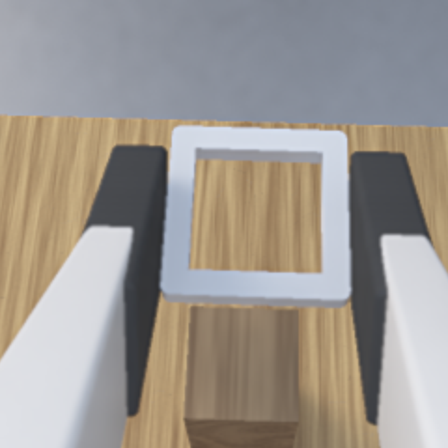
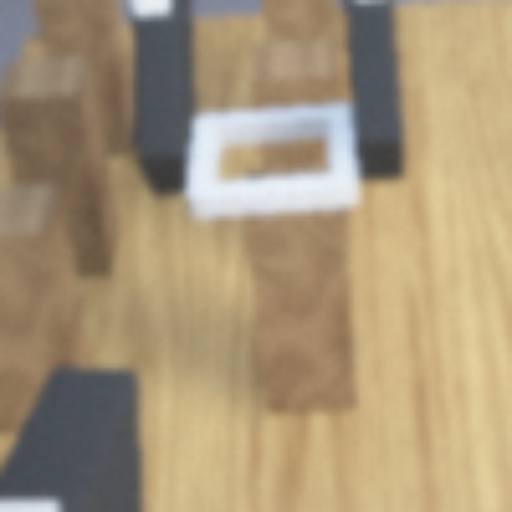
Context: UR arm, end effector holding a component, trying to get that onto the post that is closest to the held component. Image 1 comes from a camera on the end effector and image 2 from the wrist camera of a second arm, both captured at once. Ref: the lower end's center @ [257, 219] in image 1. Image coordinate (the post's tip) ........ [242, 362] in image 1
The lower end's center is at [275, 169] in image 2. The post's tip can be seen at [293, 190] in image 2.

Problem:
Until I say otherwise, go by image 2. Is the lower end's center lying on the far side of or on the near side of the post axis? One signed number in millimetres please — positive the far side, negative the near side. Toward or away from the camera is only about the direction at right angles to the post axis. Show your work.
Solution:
Image 2: lower end at [275, 169], post at [293, 190]
Image 1: lower end at [257, 219], post at [242, 362]
Let g be the gap along the axis, d the offset away from image 2's camera, and s the offset to the right in image 2
s ≈ -2.9 mm
In image 2 it looks 3.8 mm out along the axis: 0.86 g + 0.52 d = 3.8
In image 1 it looks 21.5 mm out along the axis: 0.25 g - 0.97 d - 0.02 s = 21.5
Solving: g = 15.4 mm, d = -18.1 mm
=> -18.1
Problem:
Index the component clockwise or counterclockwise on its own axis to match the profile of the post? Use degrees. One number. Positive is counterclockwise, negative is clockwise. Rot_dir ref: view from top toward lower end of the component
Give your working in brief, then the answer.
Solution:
Across its lower end, its midline runs from [195, 176] to [355, 163]
Matched to the post, that would run from [195, 176] to [355, 163]
So it's rolled about 0°
=> 0
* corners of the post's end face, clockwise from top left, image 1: [190, 306], [298, 309], [298, 422], [183, 418]
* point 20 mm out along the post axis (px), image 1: [242, 325]
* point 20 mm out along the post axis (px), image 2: [283, 95]
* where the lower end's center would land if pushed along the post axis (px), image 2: [283, 243]
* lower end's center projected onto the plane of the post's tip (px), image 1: [256, 254]
